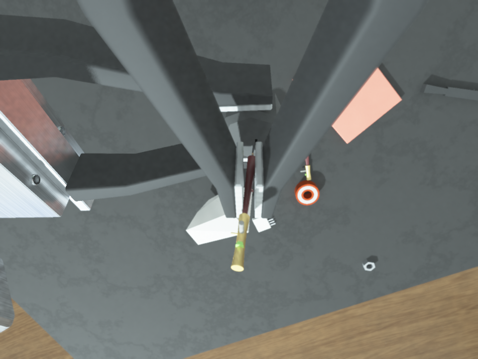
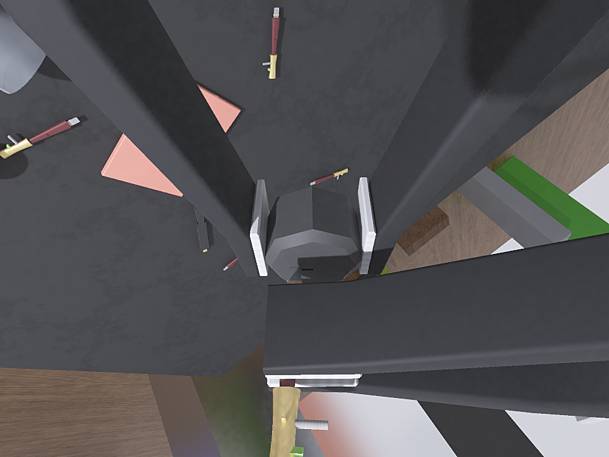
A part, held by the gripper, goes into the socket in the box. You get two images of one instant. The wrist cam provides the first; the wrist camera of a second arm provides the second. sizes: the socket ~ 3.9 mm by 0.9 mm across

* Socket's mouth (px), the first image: (256, 142)
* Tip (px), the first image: (253, 147)
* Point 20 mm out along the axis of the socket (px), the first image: (256, 183)
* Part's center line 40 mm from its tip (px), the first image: (240, 241)
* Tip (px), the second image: (295, 268)
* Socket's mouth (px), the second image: (305, 269)
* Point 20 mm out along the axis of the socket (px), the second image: (305, 343)
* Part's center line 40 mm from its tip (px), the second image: (283, 439)
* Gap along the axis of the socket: 0.0 cm
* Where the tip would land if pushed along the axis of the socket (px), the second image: (295, 267)
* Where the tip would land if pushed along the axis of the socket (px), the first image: (253, 147)

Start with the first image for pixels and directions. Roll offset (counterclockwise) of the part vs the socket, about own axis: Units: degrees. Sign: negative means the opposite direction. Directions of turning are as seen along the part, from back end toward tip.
-2

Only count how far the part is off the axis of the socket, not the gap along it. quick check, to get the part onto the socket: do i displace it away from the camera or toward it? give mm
toward the camera, 3 mm

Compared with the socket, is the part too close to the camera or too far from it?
Too far

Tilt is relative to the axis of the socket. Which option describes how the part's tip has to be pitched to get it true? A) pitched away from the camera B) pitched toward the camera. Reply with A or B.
A

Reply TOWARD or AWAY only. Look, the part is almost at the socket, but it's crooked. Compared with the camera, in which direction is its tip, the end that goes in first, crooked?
TOWARD

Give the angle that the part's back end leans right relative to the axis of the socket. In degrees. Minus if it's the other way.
-6

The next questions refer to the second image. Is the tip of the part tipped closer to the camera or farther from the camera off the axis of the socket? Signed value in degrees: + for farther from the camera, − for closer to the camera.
+6
